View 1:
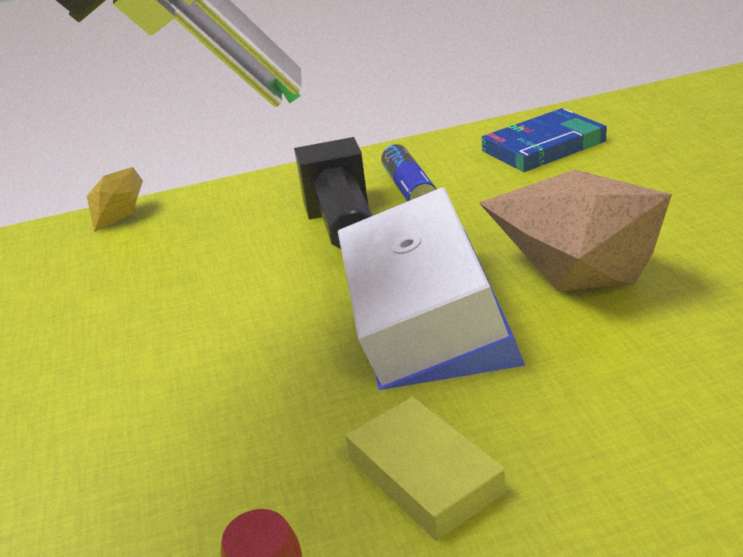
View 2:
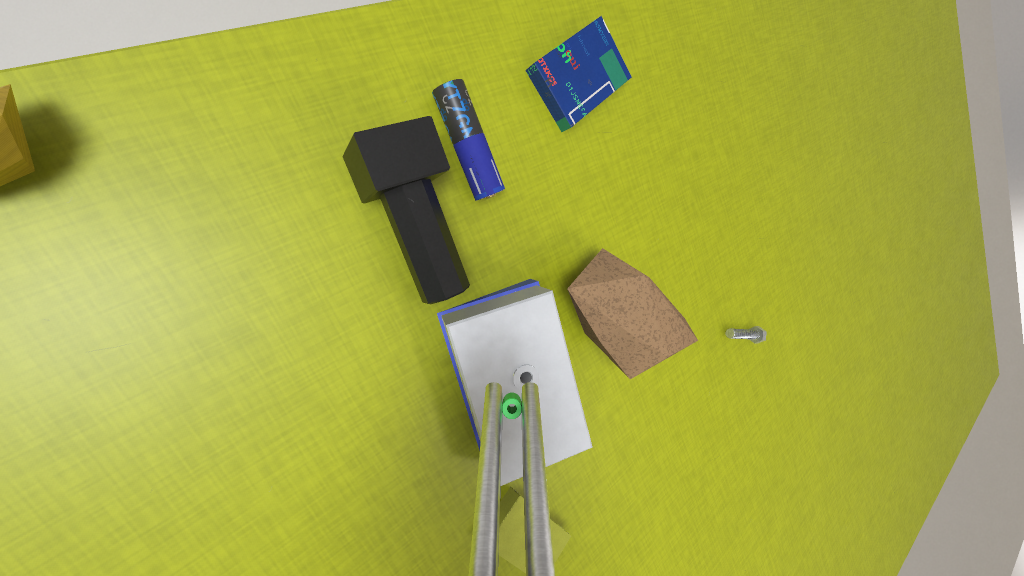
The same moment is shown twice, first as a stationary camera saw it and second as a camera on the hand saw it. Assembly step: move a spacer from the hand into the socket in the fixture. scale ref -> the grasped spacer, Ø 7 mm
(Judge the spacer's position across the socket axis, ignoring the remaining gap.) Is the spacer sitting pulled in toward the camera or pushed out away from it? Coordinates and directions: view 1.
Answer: Pushed out away from the camera, 30.9 mm.
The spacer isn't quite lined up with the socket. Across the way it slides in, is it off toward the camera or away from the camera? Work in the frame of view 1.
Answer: away
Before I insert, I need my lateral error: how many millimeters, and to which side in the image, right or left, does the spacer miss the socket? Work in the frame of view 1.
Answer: 21.8 mm, left
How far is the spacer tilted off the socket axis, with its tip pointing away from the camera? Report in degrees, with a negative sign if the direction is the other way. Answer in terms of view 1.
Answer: -17
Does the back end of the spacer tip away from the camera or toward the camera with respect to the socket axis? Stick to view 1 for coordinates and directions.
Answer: away
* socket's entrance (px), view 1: (406,242)
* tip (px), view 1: (295,99)
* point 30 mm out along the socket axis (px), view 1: (386,196)
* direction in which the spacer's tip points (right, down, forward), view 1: [0.54, 0.80, 0.25]
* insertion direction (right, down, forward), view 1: [0.37, 0.76, 0.53]
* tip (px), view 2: (511,402)
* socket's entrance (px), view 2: (526,378)
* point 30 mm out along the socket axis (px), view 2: (542,396)
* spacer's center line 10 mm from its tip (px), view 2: (511,406)
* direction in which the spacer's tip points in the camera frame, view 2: [0.00, 0.11, 0.99]
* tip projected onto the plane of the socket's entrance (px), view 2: (474,346)
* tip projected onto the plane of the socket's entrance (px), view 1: (358,233)
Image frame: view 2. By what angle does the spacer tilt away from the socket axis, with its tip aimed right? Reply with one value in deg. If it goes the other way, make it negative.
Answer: 14
